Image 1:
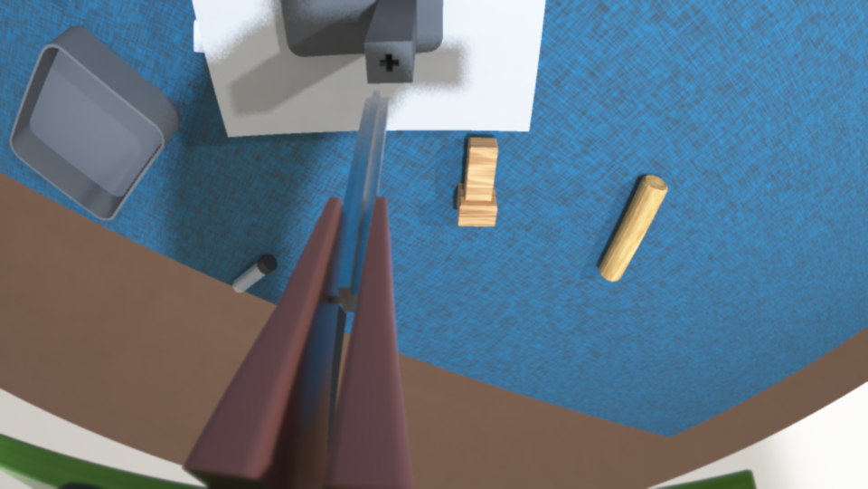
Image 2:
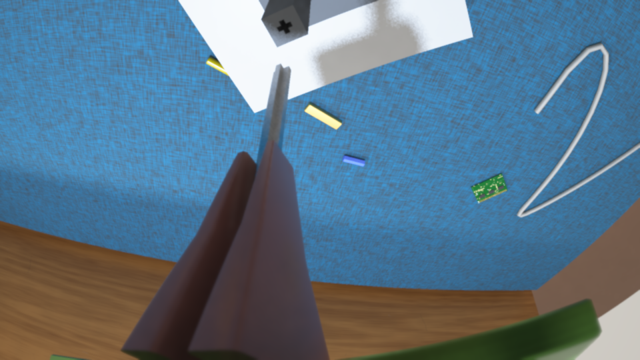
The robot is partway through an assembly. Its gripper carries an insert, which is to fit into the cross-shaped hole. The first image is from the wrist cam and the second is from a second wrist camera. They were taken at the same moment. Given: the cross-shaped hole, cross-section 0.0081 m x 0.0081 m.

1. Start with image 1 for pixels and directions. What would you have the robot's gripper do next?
Tilt the insert's back end 2° farther from the camera, pivoting on its tip. Shift the insert 1.3 mm right and 5.1 mm farther from the camera. Then guide it straight in.
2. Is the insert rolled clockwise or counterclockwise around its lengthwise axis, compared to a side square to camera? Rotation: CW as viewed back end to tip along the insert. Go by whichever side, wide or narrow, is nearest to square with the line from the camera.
counterclockwise
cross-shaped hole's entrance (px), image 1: [388, 62]
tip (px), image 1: [377, 100]
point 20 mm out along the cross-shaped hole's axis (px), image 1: [384, 85]
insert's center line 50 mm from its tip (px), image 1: [361, 197]
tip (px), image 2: [282, 71]
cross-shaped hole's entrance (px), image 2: [284, 26]
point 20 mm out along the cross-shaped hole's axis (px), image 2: [281, 41]
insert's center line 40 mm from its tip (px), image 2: [273, 130]
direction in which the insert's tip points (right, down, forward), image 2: [0.00, -0.75, 0.66]
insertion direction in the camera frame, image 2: [0.00, -0.72, 0.69]
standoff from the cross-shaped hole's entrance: 41.0 mm
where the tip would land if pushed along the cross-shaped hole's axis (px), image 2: [289, 34]
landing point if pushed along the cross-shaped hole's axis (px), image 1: [388, 51]
